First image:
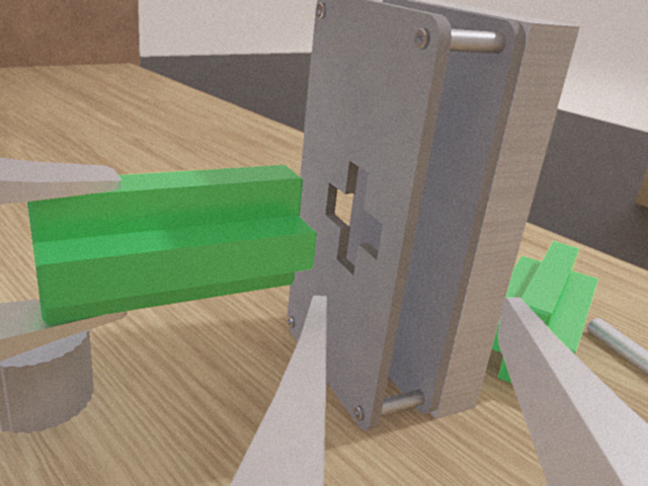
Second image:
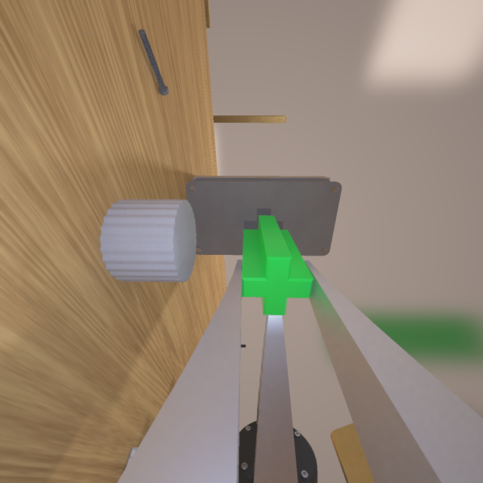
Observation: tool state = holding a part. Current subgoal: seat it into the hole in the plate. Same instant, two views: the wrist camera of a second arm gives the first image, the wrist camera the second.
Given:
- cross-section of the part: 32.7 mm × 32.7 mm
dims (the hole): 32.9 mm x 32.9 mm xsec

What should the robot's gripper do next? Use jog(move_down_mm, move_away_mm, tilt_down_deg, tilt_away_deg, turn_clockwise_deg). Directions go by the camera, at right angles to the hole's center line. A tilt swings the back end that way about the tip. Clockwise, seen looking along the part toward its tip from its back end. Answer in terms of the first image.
jog(-0.1, 0.0, -1, 0, 0)
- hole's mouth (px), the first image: [351, 219]
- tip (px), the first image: [292, 225]
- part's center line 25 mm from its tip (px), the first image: [206, 234]
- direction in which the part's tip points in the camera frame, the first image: [0.89, -0.12, 0.44]
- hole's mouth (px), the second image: [263, 227]
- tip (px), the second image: [265, 235]
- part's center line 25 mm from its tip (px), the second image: [268, 250]
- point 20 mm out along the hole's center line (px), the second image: [265, 236]
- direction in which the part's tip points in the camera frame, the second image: [0.02, -0.40, 0.92]
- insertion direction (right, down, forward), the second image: [0.01, -0.40, 0.92]
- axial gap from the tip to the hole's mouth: 19.4 mm
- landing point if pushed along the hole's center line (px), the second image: [262, 227]
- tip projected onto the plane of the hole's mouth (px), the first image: [351, 219]

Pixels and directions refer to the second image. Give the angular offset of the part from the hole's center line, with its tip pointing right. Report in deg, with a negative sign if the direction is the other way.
+1
